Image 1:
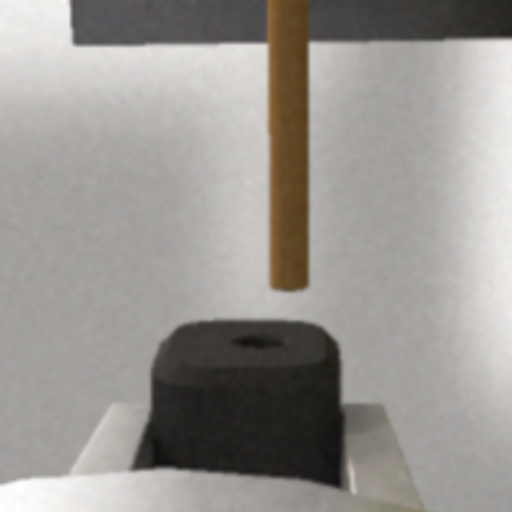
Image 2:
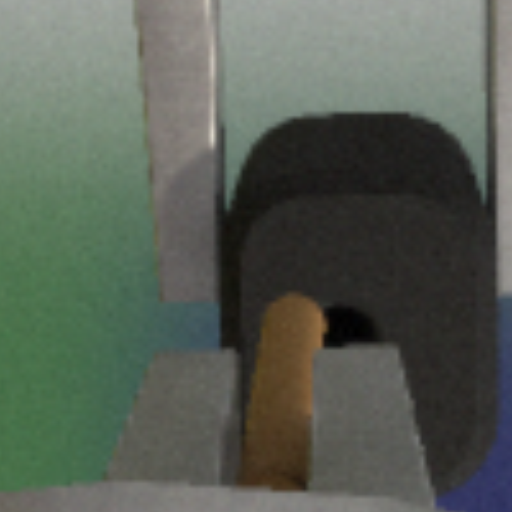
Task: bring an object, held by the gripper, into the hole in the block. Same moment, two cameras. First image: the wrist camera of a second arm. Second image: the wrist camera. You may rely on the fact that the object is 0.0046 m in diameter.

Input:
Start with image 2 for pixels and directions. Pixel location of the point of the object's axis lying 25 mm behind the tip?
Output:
[286, 390]
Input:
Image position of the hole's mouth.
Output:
[339, 344]
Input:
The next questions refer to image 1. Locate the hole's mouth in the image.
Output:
[261, 341]
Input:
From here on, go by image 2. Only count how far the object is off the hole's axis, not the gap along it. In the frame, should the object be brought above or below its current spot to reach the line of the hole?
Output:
Below
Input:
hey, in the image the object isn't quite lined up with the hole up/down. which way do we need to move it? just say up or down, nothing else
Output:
down
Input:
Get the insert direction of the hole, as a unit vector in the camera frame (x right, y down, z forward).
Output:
[0.03, -0.16, 0.99]
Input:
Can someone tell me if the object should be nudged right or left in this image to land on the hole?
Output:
It should be nudged right.
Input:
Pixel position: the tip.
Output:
[293, 323]
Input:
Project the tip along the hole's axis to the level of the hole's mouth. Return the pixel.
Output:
[295, 307]
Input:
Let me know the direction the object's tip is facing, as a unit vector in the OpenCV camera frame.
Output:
[0.03, -0.16, 0.99]
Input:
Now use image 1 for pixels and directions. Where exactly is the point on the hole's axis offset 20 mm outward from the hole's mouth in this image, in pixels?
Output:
[260, 174]
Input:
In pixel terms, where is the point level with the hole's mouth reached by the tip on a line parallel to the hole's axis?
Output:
[289, 347]
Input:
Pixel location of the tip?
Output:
[289, 288]
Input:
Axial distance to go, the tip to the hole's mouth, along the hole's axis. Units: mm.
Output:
7.1 mm
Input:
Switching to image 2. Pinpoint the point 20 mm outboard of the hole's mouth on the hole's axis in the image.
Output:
[337, 396]
